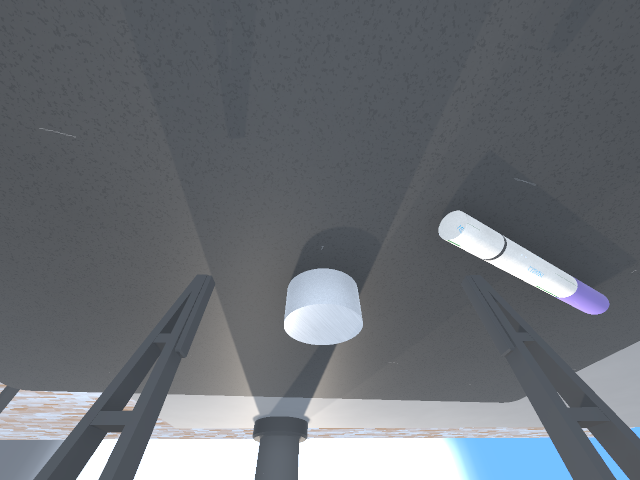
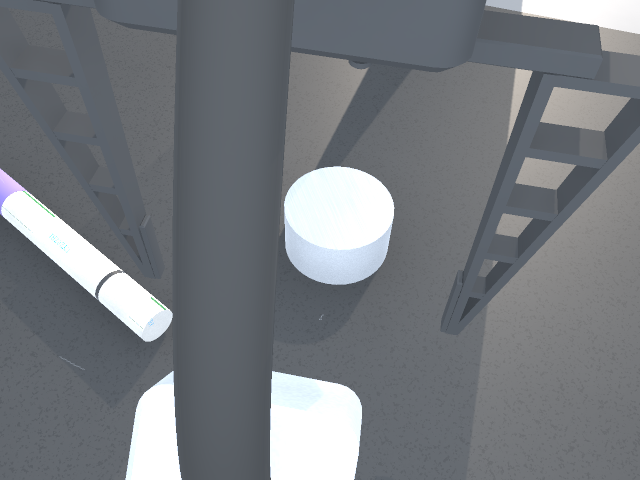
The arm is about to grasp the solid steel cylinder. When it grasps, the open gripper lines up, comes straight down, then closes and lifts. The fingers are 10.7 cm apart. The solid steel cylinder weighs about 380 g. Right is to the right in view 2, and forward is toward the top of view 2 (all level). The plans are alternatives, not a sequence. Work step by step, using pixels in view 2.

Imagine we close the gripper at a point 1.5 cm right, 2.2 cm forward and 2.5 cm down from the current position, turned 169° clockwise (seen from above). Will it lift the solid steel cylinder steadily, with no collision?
Open fingertips: (209, 285) and (457, 292)
Their height above the table: 1.2 cm
Way in: clear.
Between the pads: nothing. They close 0.7 cm to the side of it.
Answer: No.

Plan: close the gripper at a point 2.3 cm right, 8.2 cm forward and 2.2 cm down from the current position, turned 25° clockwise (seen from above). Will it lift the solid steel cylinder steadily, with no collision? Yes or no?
Open fingertips: (264, 135) and (447, 234)
Their height above the table: 1.5 cm
Way in: clear.
The fingers overlap it by 1.2 cm from their tips.
They only catch its edge, so the first finger pushes it aside.
Answer: No
